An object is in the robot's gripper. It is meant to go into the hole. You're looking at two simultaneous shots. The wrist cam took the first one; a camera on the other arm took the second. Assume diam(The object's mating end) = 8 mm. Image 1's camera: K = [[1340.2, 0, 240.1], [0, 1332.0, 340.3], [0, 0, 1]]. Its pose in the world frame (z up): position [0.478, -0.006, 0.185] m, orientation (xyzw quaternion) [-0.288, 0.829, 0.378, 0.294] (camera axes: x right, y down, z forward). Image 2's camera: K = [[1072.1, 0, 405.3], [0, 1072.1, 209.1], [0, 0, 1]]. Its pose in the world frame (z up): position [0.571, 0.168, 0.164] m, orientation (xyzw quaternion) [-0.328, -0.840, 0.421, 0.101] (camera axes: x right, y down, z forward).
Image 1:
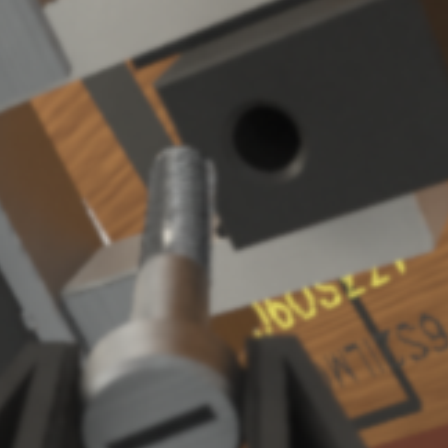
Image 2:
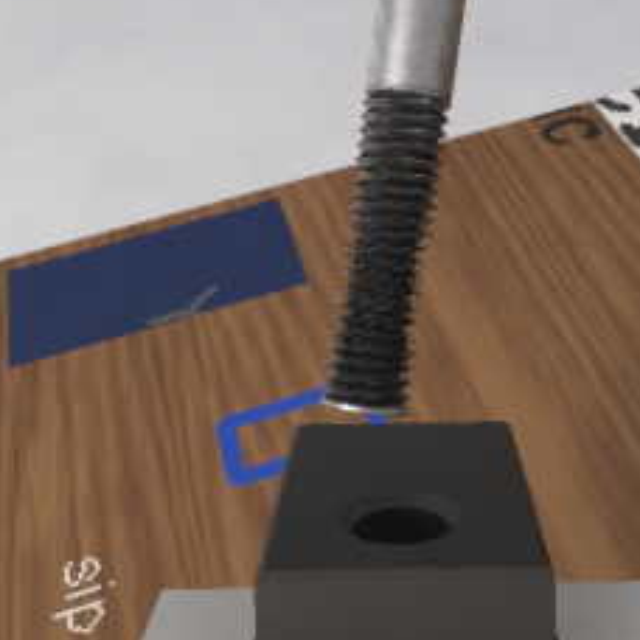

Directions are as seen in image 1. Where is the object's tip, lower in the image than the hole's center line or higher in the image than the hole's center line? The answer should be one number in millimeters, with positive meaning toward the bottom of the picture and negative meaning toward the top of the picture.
0.0

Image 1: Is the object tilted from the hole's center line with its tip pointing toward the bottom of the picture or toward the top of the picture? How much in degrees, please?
Up, 2 degrees

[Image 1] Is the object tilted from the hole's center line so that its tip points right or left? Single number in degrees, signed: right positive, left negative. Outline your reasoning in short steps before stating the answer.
Tip at (183, 173)
50 mm back along its center line: (162, 408)
If it were straight, that would be at (13, 379)
The difference has a component of 142.3 px right
At about 10.53 px/mm, that's 142.3 / 10.53 = 13.5 mm
Its back end leans asin(13.5 / 50) = 16° that way, so its tip points left
Answer: -16

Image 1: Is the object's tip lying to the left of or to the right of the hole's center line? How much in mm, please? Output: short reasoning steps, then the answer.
Tip at (183, 173), hole at (264, 143)
Gap along the axis ≈ 12.7 mm
Pushed straight in, it lands at (213, 137)
Its miss has a component of 51.0 px left
Scale that way ≈ 7.52 px/mm
Offset = 51.0 / 7.52 = 6.8 mm
Answer: Left, 6.8 mm
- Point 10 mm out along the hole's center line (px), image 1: (242, 171)
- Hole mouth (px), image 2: (400, 515)
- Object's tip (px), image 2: (364, 409)
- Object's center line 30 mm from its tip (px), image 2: (412, 70)
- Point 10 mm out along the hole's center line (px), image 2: (398, 413)
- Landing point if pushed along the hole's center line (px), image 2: (366, 546)

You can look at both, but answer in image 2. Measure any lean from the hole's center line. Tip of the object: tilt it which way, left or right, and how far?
9° to the right
